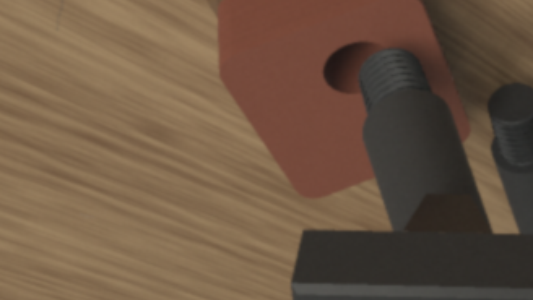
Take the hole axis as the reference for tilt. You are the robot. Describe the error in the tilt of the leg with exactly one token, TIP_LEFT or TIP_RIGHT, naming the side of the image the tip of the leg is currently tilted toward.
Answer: TIP_LEFT
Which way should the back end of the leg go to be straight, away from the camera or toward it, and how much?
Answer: Away from the camera, 9 degrees.
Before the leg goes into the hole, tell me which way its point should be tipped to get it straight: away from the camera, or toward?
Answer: Toward
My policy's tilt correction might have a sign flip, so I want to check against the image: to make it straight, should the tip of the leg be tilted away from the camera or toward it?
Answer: The tip should be tilted toward the camera.
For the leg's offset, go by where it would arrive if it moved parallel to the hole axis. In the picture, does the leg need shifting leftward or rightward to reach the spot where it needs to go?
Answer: It needs shifting leftward.
